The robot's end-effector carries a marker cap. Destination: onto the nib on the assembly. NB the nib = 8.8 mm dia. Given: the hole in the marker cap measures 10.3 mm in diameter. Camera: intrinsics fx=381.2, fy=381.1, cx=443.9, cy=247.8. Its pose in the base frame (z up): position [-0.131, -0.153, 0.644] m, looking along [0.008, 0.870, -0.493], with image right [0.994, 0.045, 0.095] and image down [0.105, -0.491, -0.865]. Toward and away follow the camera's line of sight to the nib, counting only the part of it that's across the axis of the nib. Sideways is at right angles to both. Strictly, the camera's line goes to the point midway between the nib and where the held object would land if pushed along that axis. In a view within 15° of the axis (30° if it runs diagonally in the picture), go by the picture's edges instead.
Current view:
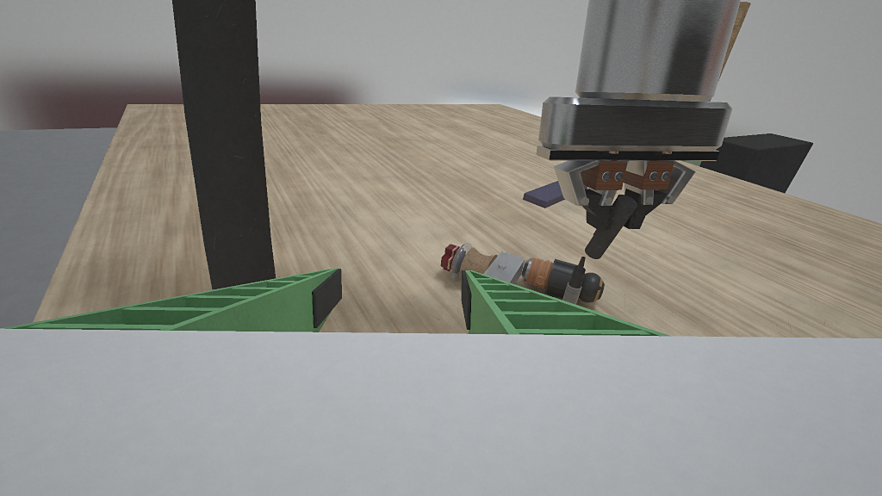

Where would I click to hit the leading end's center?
(593, 252)
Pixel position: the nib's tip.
(583, 257)
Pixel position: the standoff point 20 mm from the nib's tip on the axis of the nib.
(591, 232)
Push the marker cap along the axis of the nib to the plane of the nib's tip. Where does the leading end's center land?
(591, 257)
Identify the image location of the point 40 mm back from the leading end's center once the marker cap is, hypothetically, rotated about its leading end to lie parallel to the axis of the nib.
(610, 200)
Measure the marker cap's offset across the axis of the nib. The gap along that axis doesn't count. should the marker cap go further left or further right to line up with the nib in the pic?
further left
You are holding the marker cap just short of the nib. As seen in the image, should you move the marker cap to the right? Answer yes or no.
No
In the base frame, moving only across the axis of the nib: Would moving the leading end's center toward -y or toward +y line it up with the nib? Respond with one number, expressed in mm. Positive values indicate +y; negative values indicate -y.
-1.1
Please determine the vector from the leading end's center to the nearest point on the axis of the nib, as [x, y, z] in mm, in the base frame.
[-5.9, -1.1, 0.0]
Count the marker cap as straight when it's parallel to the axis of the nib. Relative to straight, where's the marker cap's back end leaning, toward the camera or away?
It's leaning toward the camera.
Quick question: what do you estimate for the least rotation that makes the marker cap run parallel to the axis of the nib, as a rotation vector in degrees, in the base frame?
[-17, -5, 0]
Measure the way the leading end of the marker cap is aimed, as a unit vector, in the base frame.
[-0.09, 0.30, -0.95]
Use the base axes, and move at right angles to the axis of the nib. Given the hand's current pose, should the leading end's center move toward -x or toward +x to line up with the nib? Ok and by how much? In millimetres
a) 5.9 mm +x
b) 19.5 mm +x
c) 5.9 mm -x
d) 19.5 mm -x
c
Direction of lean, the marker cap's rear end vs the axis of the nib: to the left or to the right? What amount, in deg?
right, 12°
